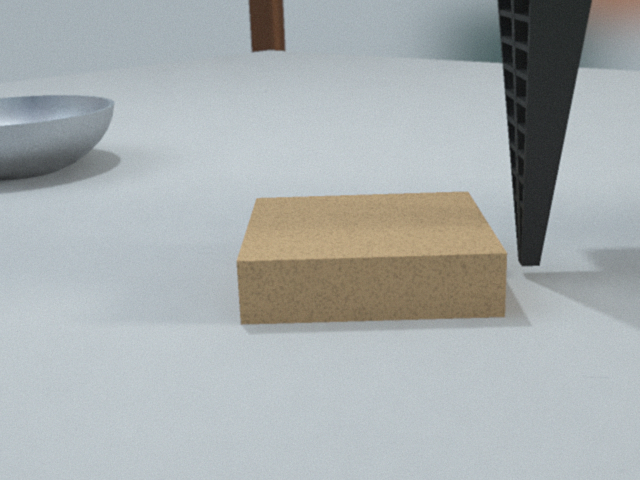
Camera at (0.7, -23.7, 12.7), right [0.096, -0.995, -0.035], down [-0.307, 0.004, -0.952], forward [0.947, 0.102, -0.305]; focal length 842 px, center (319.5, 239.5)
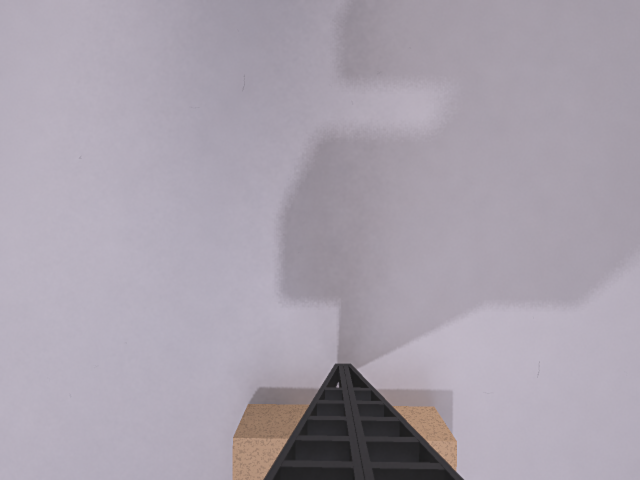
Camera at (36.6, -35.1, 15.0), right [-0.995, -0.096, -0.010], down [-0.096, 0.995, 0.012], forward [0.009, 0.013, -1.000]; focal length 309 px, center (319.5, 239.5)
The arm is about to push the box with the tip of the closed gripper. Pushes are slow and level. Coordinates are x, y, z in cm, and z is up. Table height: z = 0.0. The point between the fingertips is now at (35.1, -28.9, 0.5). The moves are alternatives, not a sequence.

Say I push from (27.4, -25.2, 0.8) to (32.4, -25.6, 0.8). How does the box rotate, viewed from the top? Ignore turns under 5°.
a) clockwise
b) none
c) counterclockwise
c

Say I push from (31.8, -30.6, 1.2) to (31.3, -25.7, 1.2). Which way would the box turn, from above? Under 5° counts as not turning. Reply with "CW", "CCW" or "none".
CW

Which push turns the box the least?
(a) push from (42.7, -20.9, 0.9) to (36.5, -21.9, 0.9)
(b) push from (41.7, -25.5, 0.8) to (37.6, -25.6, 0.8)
(a)

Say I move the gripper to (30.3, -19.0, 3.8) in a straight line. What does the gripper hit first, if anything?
The box

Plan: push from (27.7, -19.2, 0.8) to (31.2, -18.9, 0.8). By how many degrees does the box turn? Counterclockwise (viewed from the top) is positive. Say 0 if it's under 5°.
-12

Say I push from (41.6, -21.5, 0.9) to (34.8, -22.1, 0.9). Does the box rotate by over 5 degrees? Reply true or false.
false
